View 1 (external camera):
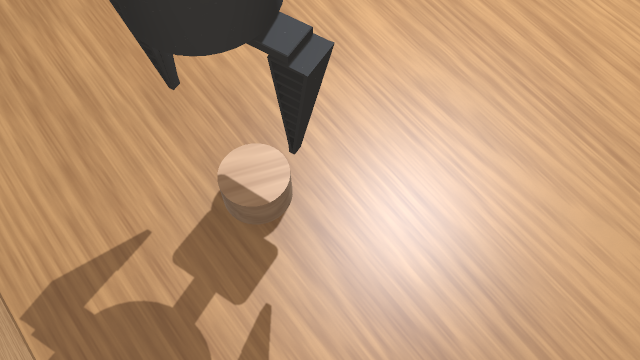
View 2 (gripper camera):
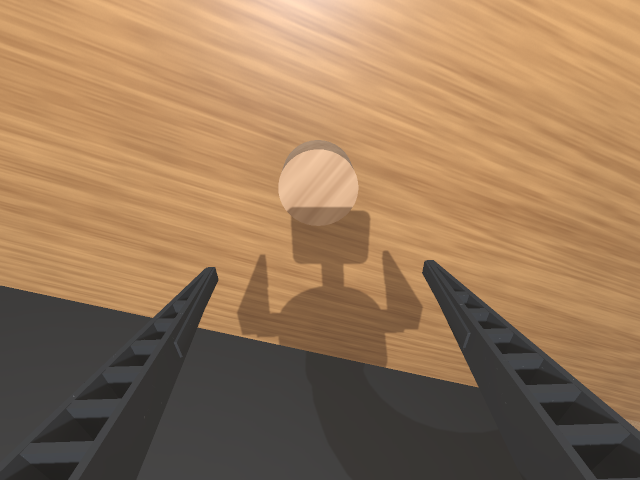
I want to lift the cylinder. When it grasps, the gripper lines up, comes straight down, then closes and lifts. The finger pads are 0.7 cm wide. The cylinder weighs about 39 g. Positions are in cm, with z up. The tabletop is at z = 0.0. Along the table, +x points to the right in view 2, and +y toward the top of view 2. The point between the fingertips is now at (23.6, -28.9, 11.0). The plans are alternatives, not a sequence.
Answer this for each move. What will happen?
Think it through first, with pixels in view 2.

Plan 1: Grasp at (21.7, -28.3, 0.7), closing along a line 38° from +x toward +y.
Open fingertips: (249, 214) and (340, 141)
Their height above the table: 0.7 cm
Way in: clear.
The fingers overlap it by 2.3 cm from their tips.
Width at the pads: 4.9 cm
Once gripped, the pads press on it about 20° from head-on.
Weight: about 39 g
Center of mass: (318, 183), 1.2 cm horizontally from the middle of where it's gripped
The pads can hold that.
Answer: It's held firmly, and lifts cleanly.

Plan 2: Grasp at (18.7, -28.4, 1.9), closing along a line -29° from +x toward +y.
Open fingertips: (185, 157) and (305, 216)
Their height above the table: 1.9 cm
Way in: a finger hits the cylinder at (305, 223).
Answer: A finger hits the cylinder on the way in.

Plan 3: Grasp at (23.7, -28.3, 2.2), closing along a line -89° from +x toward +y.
Open fingertips: (318, 117) and (319, 241)
Their height above the table: 2.2 cm
Way in: clear.
The fingers overlap it by 0.8 cm from their tips.
Width at the pads: 5.3 cm
Once gripped, the pads press on it head-on.
Weight: about 39 g
Center of mass: (318, 183), 0.1 cm horizontally from the middle of where it's gripped
The pads can hold that.
Answer: It's held firmly, and lifts cleanly.

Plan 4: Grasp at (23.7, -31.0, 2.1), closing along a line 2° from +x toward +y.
Open fingertips: (259, 223) and (379, 219)
Their height above the table: 2.1 cm
Way in: clear.
The fingers overlap it by 0.8 cm from their tips.
They only catch its edge, so the first finger pushes it aside.
Answer: A finger catches its edge, and pushes it aside.

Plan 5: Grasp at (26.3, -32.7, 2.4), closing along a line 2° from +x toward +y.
Open fingertips: (295, 244) and (411, 240)
Their height above the table: 2.4 cm
Way in: clear.
Between the pads: nothing. They close 1.5 cm to the side of it.
Answer: The fingers miss it, and close on air.
